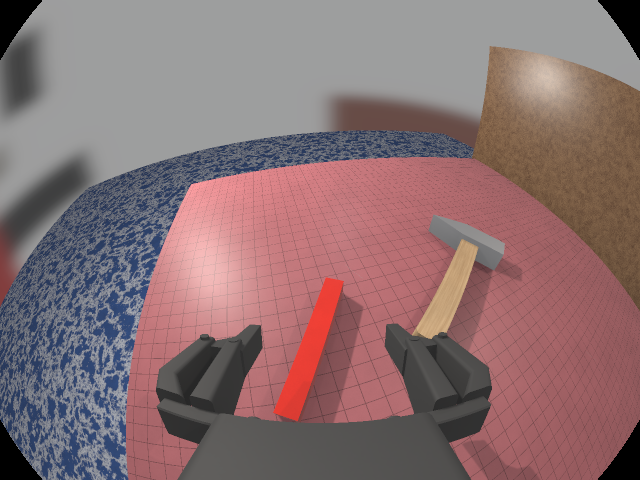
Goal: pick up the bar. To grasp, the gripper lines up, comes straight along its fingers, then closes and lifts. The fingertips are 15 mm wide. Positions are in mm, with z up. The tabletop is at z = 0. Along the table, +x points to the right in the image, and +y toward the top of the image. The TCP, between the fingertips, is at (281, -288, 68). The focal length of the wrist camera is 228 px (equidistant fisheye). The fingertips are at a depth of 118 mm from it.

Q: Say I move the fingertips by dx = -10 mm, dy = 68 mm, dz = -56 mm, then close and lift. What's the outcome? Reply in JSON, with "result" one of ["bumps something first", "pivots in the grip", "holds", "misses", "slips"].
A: {"result": "holds"}
